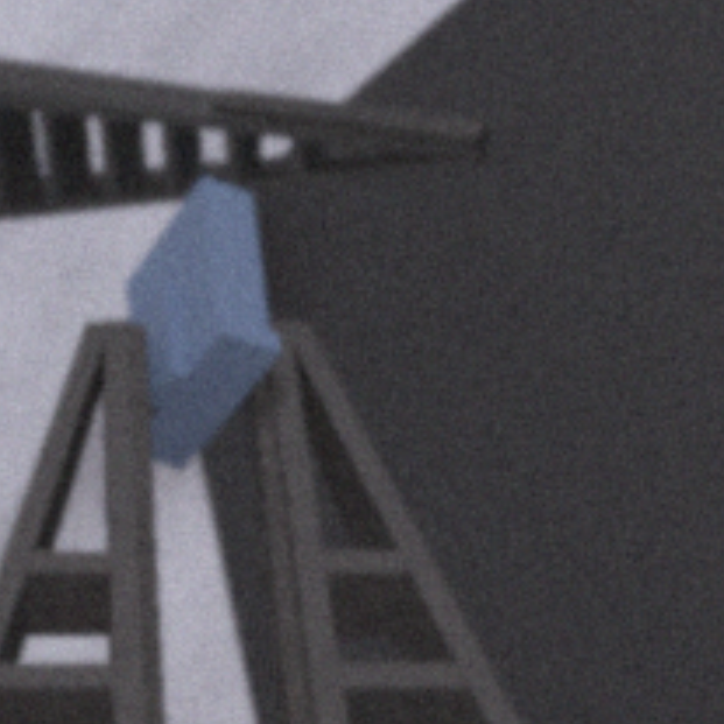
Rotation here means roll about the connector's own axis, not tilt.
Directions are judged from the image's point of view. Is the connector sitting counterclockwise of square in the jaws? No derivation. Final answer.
No
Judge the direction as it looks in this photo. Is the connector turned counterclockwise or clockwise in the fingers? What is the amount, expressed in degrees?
27° clockwise
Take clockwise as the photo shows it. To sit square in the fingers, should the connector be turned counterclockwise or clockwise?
Counterclockwise
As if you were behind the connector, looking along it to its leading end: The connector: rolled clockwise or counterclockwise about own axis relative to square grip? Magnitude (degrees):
27° clockwise
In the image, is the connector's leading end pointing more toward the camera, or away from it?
Away
